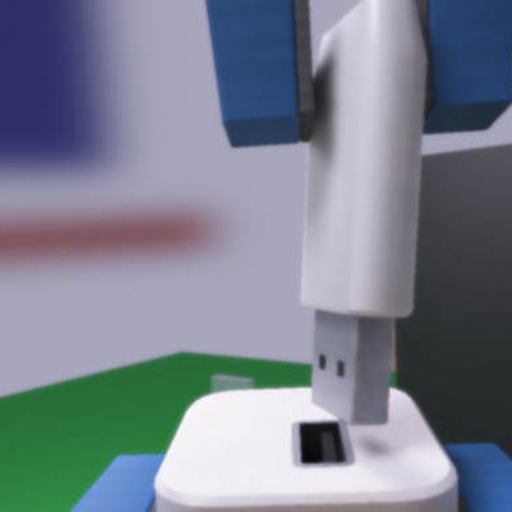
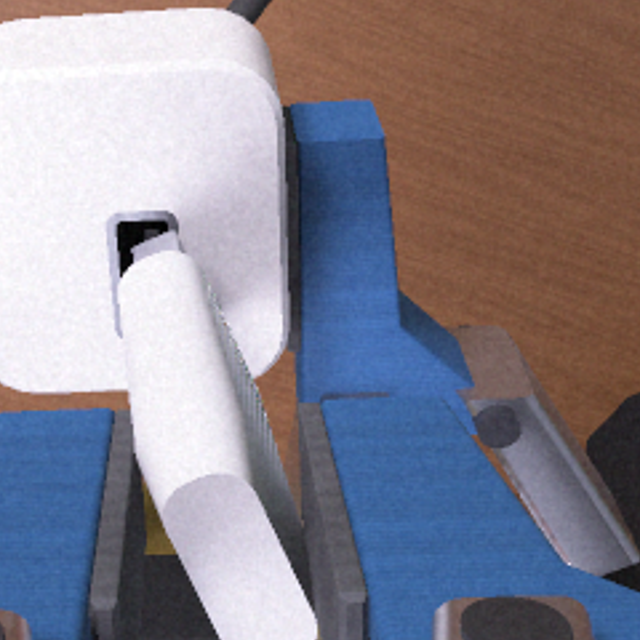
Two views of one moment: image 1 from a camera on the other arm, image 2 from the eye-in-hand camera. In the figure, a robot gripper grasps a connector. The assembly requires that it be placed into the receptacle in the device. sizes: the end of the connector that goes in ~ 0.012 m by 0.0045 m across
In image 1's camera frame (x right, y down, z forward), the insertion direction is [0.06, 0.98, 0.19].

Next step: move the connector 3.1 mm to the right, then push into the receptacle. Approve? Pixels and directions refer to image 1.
Not yet. That move goes the wrong way. Swing the connector's rear end 5° to the left and 7° toward the viewer, pivoting on its tip. Turn it 20° clockwise, as seen from its rear end. Shift the connector 3.1 mm to the left. Then push it straight in.
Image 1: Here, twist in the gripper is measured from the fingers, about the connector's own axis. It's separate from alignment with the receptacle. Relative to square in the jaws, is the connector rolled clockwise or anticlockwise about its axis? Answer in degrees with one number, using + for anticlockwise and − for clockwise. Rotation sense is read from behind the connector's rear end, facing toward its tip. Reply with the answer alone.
20
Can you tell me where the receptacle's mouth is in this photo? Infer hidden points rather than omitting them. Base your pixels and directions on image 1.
(321, 441)
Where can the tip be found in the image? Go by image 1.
(346, 413)
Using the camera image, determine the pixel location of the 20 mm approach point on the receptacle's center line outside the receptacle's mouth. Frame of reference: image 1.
(313, 273)
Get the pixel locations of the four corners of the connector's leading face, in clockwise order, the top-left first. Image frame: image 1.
(310, 403), (342, 402), (388, 425), (351, 426)
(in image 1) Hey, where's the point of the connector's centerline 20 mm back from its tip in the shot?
(355, 241)
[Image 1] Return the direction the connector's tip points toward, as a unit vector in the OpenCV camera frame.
[-0.04, 1.00, 0.08]
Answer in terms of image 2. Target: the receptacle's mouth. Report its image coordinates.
(145, 277)
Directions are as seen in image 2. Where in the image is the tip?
(178, 291)
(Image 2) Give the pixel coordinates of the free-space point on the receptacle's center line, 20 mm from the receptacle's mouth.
(141, 397)
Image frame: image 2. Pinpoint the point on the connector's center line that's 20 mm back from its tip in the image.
(199, 389)
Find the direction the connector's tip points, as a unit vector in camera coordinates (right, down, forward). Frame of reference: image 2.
[-0.03, -0.29, 0.96]
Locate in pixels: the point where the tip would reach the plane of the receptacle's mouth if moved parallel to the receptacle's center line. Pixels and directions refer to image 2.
(177, 273)
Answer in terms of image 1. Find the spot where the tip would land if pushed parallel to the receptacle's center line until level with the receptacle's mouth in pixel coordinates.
(347, 440)
